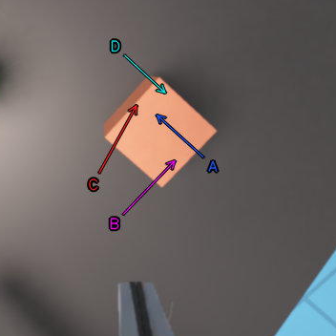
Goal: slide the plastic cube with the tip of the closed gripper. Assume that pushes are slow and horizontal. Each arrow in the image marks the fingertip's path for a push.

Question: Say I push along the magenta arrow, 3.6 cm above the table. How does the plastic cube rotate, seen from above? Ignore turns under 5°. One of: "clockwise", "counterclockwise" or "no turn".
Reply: counterclockwise
